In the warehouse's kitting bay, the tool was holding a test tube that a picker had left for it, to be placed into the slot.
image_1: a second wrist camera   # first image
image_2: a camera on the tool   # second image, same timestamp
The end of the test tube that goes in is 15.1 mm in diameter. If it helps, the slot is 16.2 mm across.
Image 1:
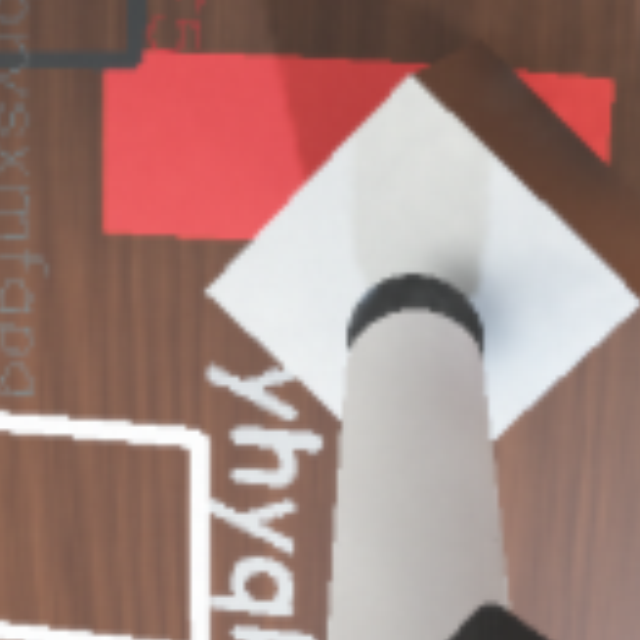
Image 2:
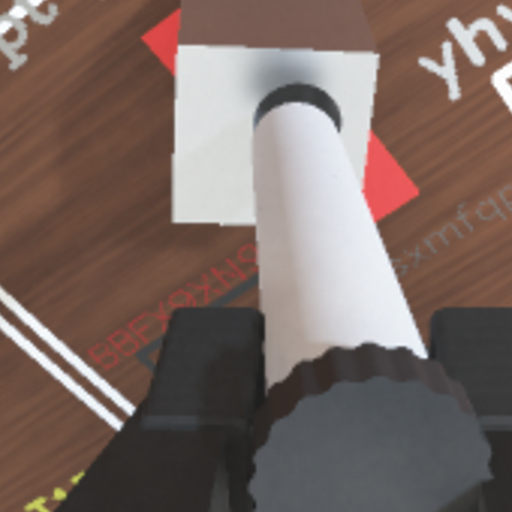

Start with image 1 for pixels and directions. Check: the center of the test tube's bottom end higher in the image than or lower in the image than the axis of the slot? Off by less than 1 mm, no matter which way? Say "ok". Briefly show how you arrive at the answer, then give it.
Tip at (414, 370), slot at (415, 341)
Gap along the axis ≈ 11.4 mm
Pushed straight in, it lands at (433, 344)
Its miss has a component of 1.6 px toward the bottom of the picture
Scale that way ≈ 8.33 px/mm
Offset = 1.6 / 8.33 = 0.2 mm
So: ok

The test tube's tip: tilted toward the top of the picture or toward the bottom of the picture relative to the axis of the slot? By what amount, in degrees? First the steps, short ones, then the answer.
Tip at (414, 370)
50 mm back along its center line: (419, 612)
If it were straight, that would be at (300, 534)
The difference has a component of 76.7 px toward the bottom of the picture
At about 11.14 px/mm, that's 76.7 / 11.14 = 6.9 mm
Its rear end leans asin(6.9 / 50) = 8° that way, so its tip points toward the top of the picture
So: up, 8°

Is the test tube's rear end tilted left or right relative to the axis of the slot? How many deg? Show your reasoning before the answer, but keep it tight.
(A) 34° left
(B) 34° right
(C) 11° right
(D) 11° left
Tip at (414, 370)
50 mm back along its center line: (419, 612)
If it were straight, that would be at (300, 534)
The difference has a component of 114.4 px right
At about 11.82 px/mm, that's 114.4 / 11.82 = 9.7 mm
Its rear end leans asin(9.7 / 50) = 11° that way, so its tip points left
So: C

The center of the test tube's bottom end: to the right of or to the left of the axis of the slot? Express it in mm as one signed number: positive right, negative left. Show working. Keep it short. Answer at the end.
Tip at (414, 370), slot at (415, 341)
Gap along the axis ≈ 11.4 mm
Pushed straight in, it lands at (433, 344)
Its miss has a component of 18.1 px right
Scale that way ≈ 8.57 px/mm
Offset = 18.1 / 8.57 = 2.1 mm
So: 2.1
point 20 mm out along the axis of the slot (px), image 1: (379, 390)
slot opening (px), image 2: (297, 123)
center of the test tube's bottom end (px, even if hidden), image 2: (295, 144)
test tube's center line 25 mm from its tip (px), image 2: (304, 185)
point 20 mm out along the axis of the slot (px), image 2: (306, 178)
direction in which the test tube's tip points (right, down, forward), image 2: [-0.10, -0.31, 0.95]
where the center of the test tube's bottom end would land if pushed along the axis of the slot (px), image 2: (290, 115)
